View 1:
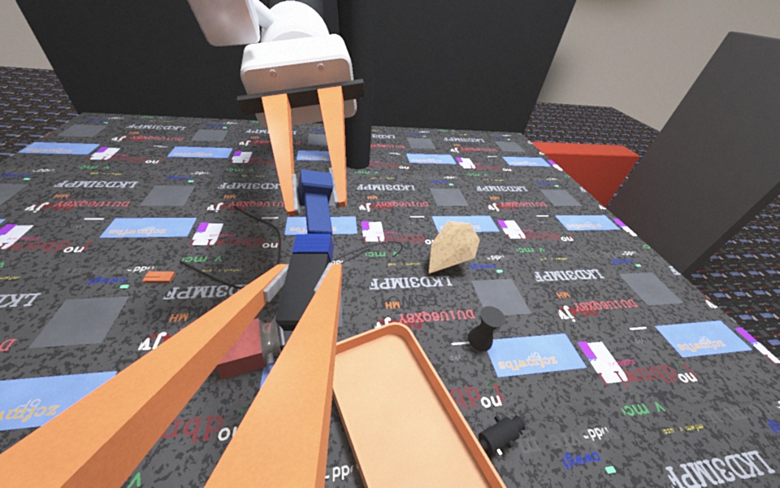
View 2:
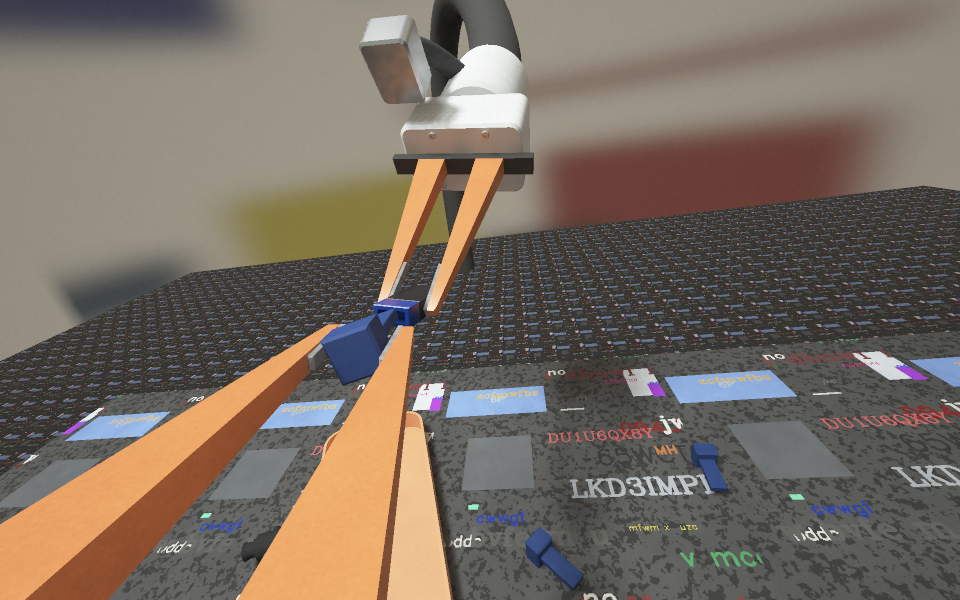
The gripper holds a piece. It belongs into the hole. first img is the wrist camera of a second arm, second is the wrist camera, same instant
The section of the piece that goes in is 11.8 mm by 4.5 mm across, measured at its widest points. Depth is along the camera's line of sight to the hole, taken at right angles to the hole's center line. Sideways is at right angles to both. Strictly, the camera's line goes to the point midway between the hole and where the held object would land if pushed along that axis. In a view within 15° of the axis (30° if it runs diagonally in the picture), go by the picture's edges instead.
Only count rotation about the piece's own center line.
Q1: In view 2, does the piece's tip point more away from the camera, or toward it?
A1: away

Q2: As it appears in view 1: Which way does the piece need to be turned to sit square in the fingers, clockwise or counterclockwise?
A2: counterclockwise

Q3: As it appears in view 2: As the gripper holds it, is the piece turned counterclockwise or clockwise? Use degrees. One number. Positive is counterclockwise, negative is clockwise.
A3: 22

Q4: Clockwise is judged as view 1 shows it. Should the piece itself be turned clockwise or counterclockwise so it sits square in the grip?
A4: counterclockwise

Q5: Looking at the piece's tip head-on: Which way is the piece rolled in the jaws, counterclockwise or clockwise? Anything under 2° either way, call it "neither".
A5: clockwise
